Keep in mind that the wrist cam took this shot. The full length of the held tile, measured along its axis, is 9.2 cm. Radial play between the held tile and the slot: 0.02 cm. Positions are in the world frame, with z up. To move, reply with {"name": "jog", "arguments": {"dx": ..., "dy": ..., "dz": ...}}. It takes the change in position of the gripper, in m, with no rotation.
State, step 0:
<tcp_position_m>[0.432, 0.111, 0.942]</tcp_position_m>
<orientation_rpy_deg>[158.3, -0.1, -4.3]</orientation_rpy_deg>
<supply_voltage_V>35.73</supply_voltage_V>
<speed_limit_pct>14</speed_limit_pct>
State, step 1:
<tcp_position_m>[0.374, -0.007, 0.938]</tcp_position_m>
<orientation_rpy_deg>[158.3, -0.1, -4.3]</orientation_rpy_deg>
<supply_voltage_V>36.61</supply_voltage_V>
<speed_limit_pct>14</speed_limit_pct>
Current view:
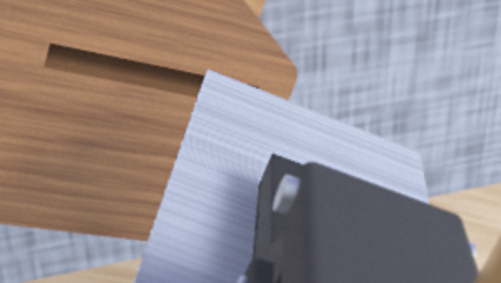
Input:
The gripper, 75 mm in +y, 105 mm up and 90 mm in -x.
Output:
{"name": "jog", "arguments": {"dx": -0.090, "dy": 0.075, "dz": 0.105}}
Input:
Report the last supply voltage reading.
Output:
36.61 V
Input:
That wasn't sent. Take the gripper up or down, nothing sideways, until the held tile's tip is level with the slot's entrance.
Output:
{"name": "jog", "arguments": {"dx": 0.000, "dy": 0.000, "dz": -0.023}}
